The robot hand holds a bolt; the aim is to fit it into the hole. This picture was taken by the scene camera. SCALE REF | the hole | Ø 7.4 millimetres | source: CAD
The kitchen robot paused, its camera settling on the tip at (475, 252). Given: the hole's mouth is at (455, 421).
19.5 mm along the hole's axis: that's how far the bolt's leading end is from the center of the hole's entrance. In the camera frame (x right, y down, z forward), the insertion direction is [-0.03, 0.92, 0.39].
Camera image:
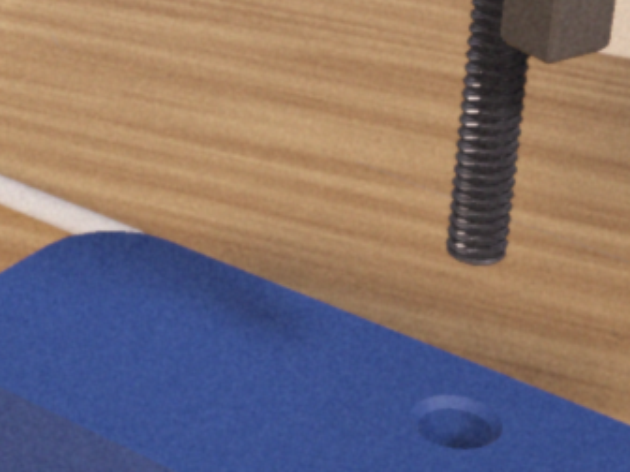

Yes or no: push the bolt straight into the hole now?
Yes. It's lined up and straight, so guide it straight in.
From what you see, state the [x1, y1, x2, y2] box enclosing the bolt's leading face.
[446, 237, 506, 267]
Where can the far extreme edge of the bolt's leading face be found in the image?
(477, 238)
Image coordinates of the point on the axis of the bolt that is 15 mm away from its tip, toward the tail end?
(491, 111)
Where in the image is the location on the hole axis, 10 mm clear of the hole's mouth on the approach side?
(465, 336)
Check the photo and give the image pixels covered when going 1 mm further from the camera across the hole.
5.6
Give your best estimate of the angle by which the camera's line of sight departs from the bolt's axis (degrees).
61
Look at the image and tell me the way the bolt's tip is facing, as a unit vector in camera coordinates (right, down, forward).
[-0.03, 0.92, 0.38]
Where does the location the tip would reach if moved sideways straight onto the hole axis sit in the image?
(474, 251)
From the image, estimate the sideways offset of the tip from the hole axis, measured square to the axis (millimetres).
0
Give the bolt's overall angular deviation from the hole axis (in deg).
0
